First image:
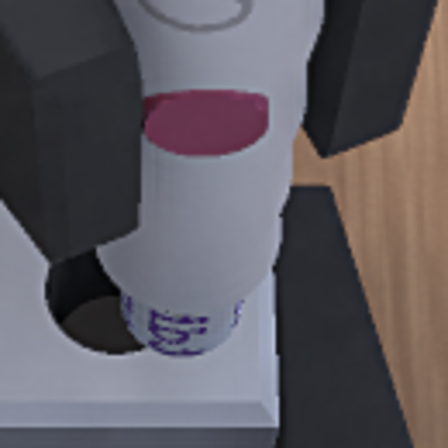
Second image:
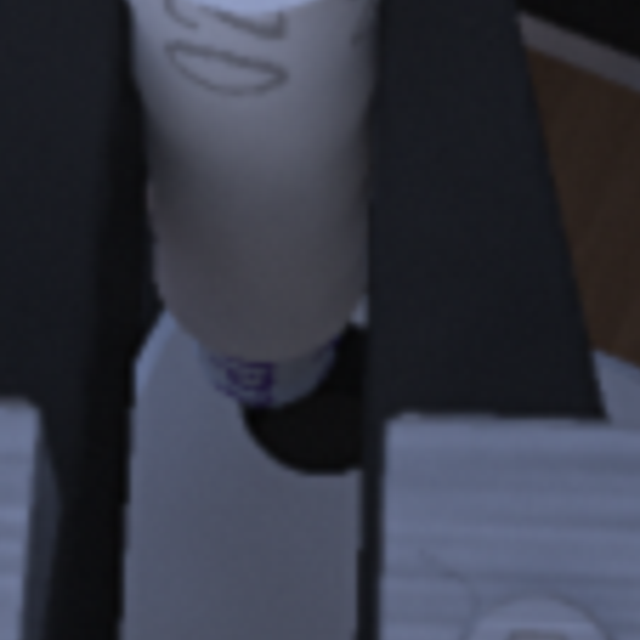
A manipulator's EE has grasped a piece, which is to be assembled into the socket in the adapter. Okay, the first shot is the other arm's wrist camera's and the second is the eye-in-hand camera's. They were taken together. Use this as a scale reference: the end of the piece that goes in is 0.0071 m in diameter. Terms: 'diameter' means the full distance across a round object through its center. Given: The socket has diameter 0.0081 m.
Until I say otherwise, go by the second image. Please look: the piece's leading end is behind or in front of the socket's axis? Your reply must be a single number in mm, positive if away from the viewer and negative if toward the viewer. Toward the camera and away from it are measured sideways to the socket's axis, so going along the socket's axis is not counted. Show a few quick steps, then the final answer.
The second image: tip at (264, 342), socket at (324, 395)
The first image: tip at (181, 304), socket at (116, 288)
Let g be the gap along the axis, d the offset away from the second image's camera, and s the offset to the right in the second image
s ≈ -2.9 mm
In the second image it looks 2.7 mm out along the axis: 0.36 g + 0.93 d + 0.03 s = 2.7
In the first image it looks -0.9 mm out along the axis: 0.42 g - 0.8 d - 0.43 s = -0.9
Solving: g = 0.3 mm, d = 2.9 mm
=> 2.9
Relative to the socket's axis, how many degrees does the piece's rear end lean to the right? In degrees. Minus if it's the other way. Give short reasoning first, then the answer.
Tip at (264, 342)
30 mm back along its center line: (256, 63)
If it were straight, that would be at (249, 61)
The difference has a component of 7.5 px to the right
At about 24.47 px/mm, that's 7.5 / 24.47 = 0.3 mm
Its rear end leans asin(0.3 / 30) = 1° that way, so its tip points to the left
=> 1
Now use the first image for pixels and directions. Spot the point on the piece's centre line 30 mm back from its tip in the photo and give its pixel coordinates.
(203, 21)
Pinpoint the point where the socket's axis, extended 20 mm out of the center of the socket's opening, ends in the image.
(119, 118)
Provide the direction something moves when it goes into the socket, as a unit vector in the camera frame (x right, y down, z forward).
[0.00, 0.39, 0.92]
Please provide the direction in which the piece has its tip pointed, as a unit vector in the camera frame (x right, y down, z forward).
[0.01, 0.39, 0.92]
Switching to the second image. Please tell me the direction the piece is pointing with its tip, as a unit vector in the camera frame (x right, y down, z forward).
[0.00, 0.42, 0.91]
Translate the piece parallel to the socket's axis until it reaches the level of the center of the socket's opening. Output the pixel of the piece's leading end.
(265, 344)
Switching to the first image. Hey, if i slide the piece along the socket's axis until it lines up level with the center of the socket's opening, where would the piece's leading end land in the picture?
(180, 307)
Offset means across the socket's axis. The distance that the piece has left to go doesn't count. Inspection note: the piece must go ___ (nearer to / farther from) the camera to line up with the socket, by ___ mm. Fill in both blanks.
Farther from, 1.0 mm
